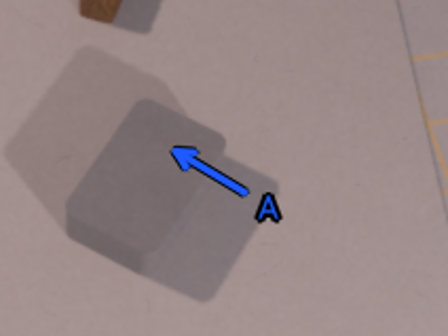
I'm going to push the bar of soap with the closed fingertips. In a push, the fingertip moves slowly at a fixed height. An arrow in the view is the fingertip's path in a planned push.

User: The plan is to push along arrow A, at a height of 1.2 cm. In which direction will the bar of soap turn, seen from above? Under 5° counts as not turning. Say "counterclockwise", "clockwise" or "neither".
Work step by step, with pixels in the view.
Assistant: The push goes from [244, 192] to [175, 151].
In the view, it goes mostly left.
The center of mass is at [145, 185].
The push's line passes above the center of mass.
Pushing left, above the center of mass, turns it counterclockwise.
Answer: counterclockwise
